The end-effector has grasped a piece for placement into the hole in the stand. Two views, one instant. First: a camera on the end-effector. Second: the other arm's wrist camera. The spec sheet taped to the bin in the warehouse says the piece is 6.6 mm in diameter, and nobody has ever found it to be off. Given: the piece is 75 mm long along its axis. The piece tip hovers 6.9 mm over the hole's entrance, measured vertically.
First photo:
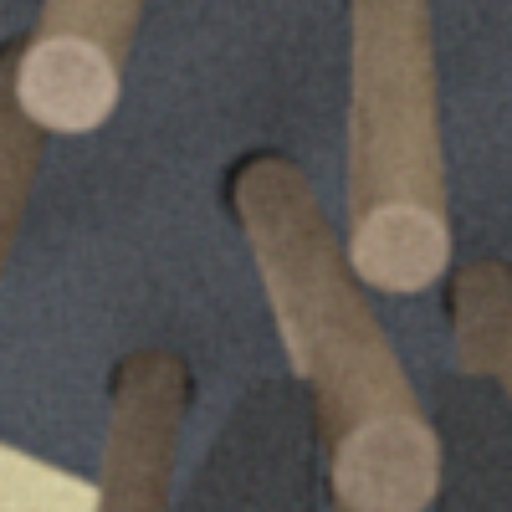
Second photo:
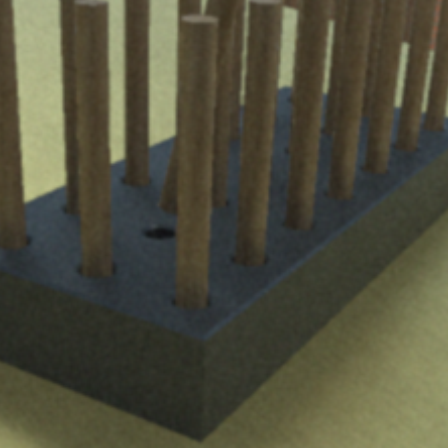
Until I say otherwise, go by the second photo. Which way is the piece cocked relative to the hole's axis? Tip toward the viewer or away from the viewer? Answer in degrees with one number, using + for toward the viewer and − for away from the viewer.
-9
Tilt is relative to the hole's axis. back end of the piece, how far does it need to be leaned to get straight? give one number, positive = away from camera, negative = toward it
+9°
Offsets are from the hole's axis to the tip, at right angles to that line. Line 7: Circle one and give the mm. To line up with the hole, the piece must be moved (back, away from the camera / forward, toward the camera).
Back, away from the camera, 1 mm
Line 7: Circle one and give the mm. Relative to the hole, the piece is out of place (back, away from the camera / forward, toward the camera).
Forward, toward the camera, 1 mm
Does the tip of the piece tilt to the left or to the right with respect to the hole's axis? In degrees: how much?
Left, 11°
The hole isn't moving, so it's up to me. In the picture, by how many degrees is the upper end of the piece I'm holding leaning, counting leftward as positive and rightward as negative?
-11°
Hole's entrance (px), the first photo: (264, 191)
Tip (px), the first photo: (272, 193)
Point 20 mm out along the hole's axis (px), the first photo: (255, 284)
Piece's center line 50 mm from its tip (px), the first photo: (337, 348)
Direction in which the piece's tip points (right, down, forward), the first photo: [-0.13, -0.26, 0.96]
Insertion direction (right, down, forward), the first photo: [0.00, -0.45, 0.89]
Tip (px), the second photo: (172, 207)
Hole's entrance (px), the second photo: (160, 231)
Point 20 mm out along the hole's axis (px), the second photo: (161, 152)
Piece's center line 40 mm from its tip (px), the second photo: (210, 50)
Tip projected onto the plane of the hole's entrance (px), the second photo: (172, 233)
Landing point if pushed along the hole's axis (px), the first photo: (275, 163)
